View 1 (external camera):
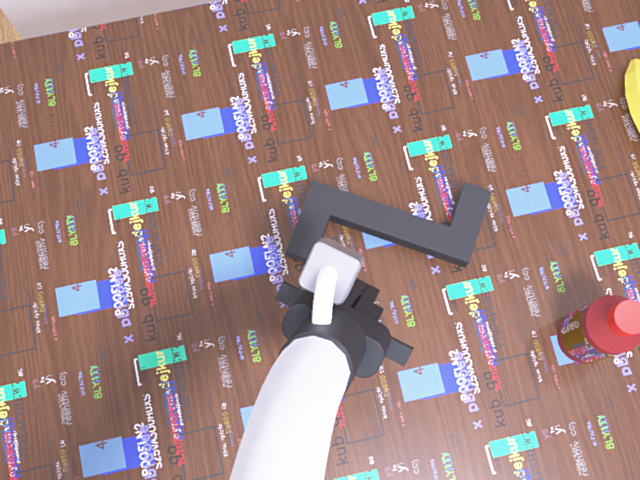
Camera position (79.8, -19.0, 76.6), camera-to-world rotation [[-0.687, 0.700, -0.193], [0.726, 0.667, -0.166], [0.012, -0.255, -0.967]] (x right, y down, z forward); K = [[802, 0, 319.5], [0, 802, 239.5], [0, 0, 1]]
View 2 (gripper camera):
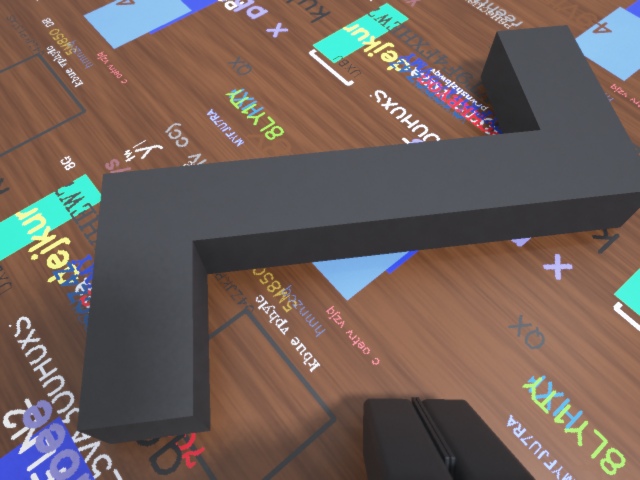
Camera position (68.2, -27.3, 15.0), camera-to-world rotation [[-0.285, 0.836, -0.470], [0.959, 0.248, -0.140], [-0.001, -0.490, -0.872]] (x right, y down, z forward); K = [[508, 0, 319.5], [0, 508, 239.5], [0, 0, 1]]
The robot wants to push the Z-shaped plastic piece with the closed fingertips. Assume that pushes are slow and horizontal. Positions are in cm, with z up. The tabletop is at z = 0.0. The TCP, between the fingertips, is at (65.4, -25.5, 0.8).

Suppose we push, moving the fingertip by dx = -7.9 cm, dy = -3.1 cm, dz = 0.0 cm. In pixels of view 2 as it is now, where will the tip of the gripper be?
(370, 172)

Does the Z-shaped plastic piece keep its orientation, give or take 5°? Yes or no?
Yes

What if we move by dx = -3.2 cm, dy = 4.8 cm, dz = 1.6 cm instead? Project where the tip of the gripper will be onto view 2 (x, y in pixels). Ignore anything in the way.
(633, 345)

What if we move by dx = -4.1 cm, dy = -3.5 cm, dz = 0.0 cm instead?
(329, 260)

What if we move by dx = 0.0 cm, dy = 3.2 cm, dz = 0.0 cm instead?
(538, 465)

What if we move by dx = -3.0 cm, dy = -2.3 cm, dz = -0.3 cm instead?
(359, 305)
